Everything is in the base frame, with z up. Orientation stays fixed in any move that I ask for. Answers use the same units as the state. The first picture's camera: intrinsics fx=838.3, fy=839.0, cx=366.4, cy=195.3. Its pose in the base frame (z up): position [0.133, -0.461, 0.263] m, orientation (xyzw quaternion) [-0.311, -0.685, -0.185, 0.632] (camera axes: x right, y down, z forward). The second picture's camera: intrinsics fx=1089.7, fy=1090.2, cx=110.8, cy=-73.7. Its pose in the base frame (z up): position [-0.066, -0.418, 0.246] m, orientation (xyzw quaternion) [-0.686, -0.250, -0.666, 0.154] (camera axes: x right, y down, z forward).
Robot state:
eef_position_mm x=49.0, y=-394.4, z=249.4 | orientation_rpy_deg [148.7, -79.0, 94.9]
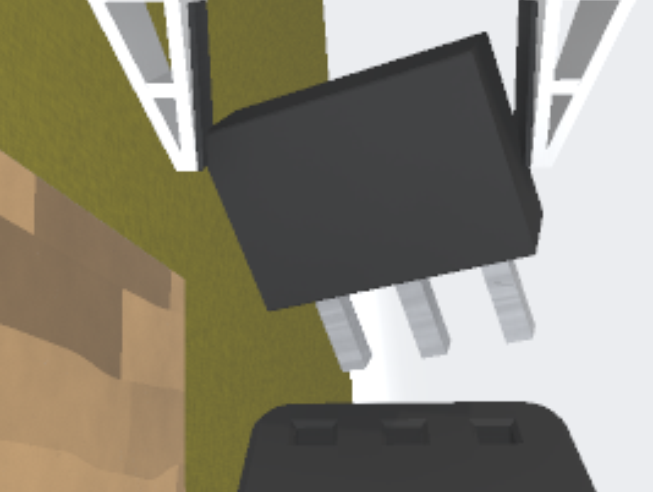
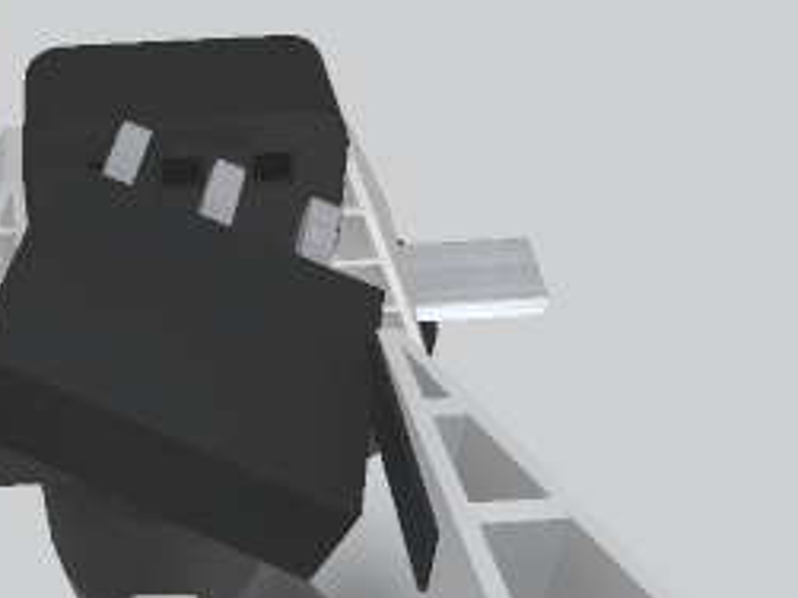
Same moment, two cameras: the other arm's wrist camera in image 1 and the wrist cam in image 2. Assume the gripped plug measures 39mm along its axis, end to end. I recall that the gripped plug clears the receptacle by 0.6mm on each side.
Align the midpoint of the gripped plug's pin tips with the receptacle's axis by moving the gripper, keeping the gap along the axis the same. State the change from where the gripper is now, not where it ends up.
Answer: x=6.9, y=-4.2, z=-3.9

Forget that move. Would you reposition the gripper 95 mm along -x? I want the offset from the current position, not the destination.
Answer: x=-95.0, y=0.0, z=0.0
